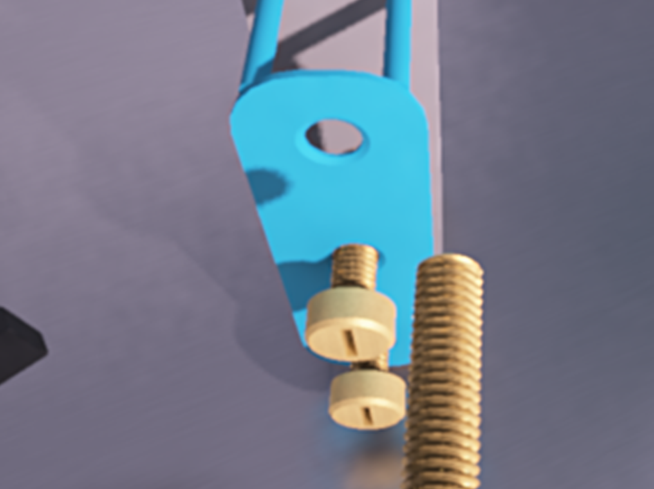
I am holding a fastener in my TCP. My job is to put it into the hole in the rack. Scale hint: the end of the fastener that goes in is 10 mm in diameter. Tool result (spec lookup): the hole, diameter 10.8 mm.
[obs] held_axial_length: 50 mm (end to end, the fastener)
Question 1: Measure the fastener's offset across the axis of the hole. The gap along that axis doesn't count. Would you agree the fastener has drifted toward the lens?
Yes
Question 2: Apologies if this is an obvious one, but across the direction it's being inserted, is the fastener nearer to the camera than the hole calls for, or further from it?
nearer
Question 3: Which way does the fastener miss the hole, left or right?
right
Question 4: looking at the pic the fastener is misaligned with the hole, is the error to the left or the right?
to the right
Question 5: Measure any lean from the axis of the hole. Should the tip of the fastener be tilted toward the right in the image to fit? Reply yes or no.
no
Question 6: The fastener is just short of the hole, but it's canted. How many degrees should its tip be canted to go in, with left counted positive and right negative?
+3°
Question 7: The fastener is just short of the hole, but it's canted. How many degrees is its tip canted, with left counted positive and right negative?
-3°
